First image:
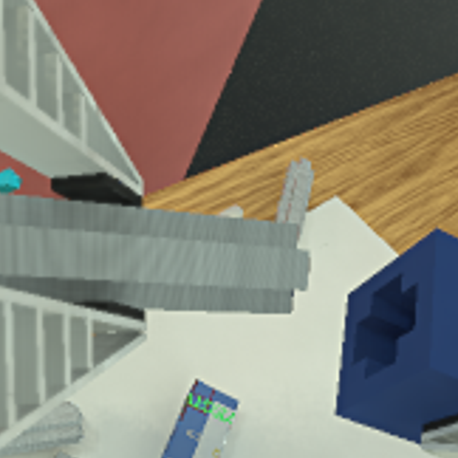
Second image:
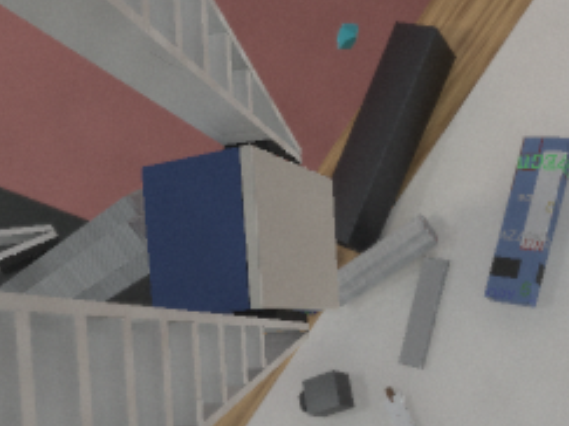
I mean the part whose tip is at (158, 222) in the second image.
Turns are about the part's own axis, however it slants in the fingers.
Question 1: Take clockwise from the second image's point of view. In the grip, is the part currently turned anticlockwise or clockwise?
Anticlockwise
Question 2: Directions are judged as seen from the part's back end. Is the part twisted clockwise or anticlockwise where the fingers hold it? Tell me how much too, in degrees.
10.7° clockwise
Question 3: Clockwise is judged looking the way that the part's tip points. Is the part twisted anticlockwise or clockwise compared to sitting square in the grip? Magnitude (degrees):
10.7° clockwise
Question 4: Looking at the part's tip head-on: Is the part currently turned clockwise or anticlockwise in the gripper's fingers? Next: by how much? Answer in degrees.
10.7° anticlockwise
